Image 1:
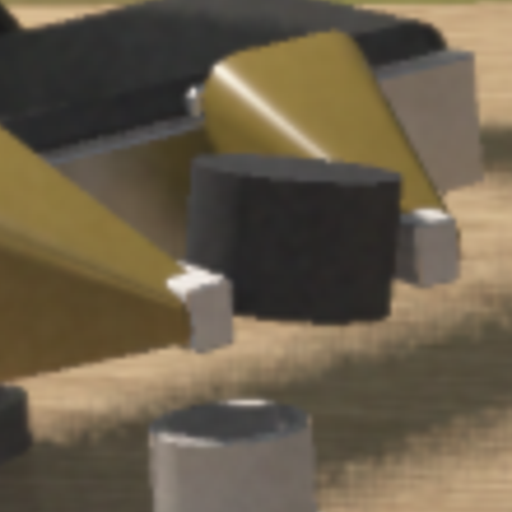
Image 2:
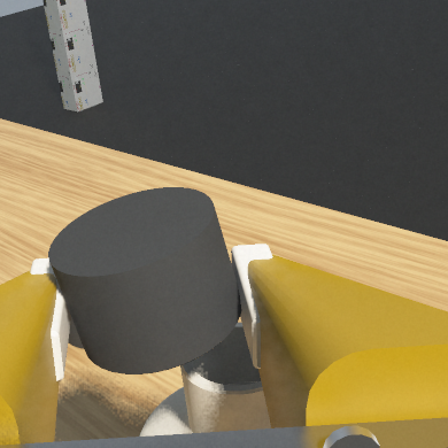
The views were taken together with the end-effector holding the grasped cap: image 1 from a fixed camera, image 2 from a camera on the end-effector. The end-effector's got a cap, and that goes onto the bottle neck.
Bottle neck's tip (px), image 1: [230, 421]
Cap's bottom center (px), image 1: [286, 307]
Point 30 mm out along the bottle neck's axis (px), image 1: [217, 173]
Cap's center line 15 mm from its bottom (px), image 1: [296, 183]
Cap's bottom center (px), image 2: [162, 321]
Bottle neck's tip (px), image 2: [238, 354]
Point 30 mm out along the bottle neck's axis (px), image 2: [218, 189]
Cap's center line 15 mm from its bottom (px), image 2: [133, 238]
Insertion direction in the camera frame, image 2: [0.15, 0.92, 0.37]
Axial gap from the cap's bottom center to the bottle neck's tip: 11.3 mm
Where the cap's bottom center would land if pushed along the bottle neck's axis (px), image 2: [172, 381]
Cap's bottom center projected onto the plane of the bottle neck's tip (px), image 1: [289, 397]
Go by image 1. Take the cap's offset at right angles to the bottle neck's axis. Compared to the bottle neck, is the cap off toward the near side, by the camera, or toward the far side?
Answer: Toward the far side, 9.9 mm.
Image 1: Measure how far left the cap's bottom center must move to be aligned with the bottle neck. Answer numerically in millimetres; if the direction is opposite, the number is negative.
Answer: 7.4
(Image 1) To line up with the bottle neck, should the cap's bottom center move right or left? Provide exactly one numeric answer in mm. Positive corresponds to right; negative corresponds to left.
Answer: -7.4
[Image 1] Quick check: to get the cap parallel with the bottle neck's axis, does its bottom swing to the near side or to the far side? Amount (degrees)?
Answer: Far side, 4°
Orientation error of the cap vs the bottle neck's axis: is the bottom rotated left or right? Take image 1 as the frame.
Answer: Left
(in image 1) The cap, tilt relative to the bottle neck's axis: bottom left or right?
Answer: Left
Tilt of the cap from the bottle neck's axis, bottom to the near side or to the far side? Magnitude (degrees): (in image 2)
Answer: 0°
